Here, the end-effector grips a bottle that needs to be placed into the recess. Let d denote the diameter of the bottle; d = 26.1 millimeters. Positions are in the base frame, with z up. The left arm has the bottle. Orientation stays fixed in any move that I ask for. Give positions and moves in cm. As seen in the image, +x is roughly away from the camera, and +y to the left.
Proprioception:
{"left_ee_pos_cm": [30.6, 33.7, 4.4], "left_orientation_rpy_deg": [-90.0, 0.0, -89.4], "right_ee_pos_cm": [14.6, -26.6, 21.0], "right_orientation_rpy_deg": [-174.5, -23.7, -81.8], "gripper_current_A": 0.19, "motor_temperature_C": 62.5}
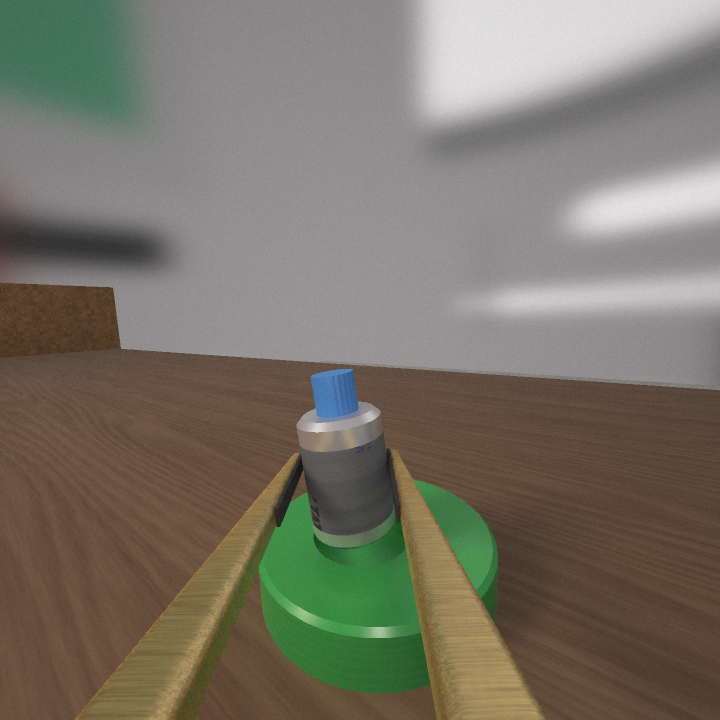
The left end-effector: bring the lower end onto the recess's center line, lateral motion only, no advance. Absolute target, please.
[31.2, 33.5, 4.4]
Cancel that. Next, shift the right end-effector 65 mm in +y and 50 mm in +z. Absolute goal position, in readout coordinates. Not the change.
[14.6, -20.1, 26.0]
